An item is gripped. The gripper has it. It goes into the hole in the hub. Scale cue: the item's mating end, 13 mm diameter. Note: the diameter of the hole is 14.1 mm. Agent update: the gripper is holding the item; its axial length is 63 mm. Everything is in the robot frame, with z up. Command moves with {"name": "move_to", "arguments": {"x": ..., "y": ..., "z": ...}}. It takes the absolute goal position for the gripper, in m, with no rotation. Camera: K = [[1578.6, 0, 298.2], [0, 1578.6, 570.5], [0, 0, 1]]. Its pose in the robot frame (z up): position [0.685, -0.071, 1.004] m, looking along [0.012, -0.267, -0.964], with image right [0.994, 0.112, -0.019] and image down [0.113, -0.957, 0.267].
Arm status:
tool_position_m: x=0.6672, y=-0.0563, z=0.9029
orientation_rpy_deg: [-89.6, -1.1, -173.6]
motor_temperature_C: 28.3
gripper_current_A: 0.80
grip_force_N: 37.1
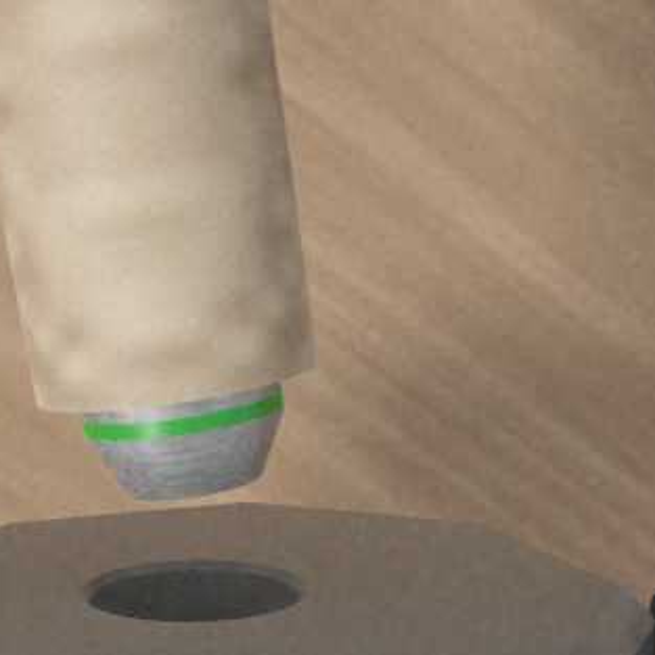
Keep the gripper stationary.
{"name": "move_to", "arguments": {"x": 0.6672, "y": -0.0563, "z": 0.9029}}
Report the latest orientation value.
[-89.6, -1.1, -173.6]
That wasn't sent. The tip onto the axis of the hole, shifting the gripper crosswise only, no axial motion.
{"name": "move_to", "arguments": {"x": 0.6670, "y": -0.0563, "z": 0.9025}}
